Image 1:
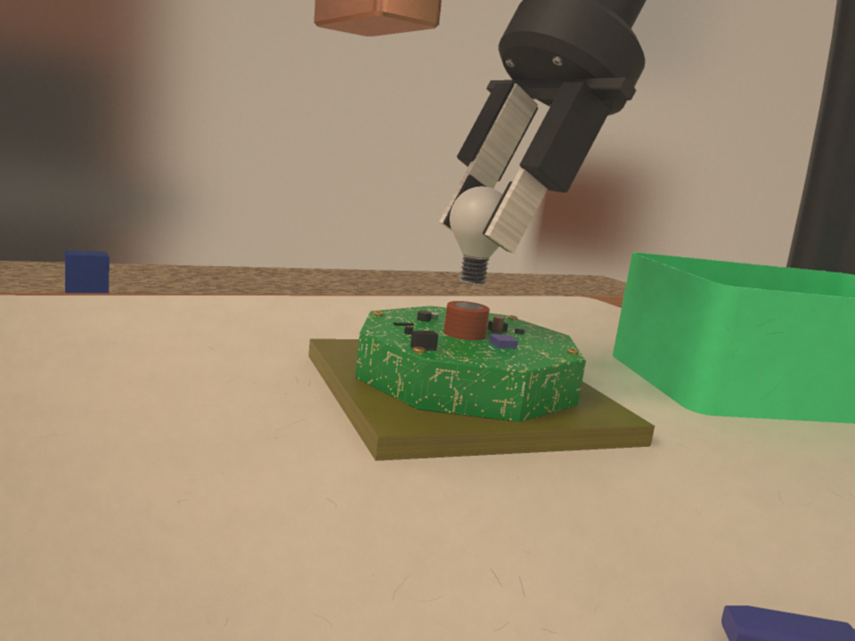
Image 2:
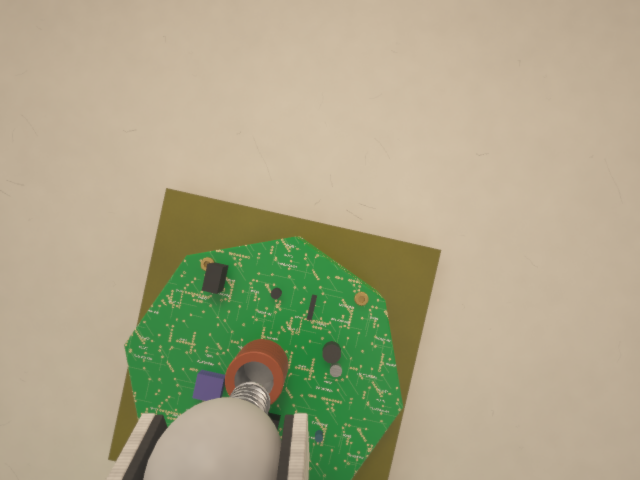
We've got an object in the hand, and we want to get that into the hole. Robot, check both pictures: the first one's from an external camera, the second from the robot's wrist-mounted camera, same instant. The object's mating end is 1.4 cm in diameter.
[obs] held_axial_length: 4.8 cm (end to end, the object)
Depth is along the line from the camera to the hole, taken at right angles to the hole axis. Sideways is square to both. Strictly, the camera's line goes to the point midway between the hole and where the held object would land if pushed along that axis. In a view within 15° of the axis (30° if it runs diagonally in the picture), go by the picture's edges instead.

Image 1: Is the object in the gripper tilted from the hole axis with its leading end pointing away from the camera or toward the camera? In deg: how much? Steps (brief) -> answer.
If it were straight, the object would be seen about 80° from end-on
It's seen about 80° from end-on
Its rear end leans 80 - 80 = 0°
Final answer: 0°

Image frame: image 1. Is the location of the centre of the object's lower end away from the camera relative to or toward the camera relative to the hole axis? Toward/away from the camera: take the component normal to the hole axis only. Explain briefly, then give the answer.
Image 1: leading end at (472, 282), hole at (468, 305)
Image 2: leading end at (250, 401), hole at (253, 381)
Let g be the gap along the axis, d the offset away from image 1's camera, and s the offset to the right in image 1
s ≈ 0.2 mm
In image 1 it looks 11.8 mm out along the axis: 0.98 g + 0.21 d = 11.8
In image 2 it looks 2.0 mm across the axis (right is positive): 0.98 d - 0.19 s = 2.0
Solving: g = 11.6 mm, d = 2.1 mm
Final answer: Away
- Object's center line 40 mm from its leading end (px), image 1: (483, 203)
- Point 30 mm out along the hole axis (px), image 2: (229, 428)
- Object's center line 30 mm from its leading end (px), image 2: (221, 464)
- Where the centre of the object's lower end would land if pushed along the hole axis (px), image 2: (258, 385)
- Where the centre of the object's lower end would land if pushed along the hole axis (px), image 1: (469, 305)
